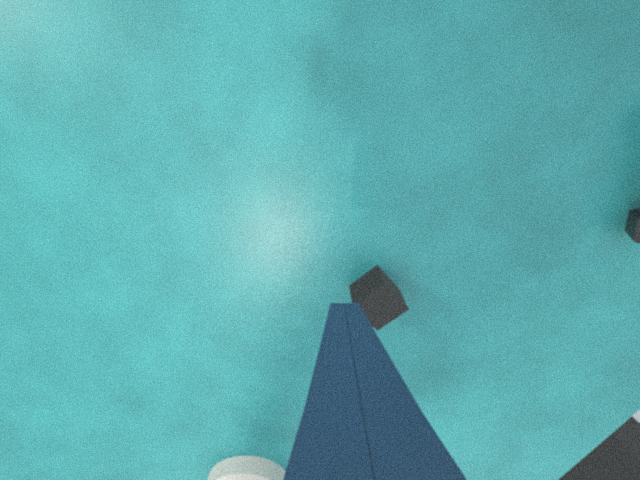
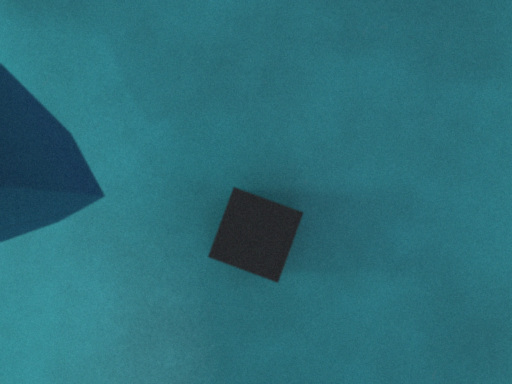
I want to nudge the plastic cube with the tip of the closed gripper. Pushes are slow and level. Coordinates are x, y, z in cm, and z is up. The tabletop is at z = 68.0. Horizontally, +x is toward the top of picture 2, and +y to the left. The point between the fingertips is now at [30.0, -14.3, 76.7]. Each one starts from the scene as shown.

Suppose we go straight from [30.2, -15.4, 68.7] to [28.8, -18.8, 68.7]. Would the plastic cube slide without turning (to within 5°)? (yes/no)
no

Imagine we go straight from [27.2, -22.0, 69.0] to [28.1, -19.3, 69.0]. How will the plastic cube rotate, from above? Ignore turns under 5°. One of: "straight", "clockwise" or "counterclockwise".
straight

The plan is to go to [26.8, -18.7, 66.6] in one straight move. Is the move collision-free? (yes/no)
no

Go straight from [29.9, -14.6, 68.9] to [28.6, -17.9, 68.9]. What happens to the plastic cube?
It slides along with almost no turn.

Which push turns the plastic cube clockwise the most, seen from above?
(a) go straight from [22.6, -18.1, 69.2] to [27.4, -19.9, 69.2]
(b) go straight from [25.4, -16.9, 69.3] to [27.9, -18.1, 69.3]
(b)
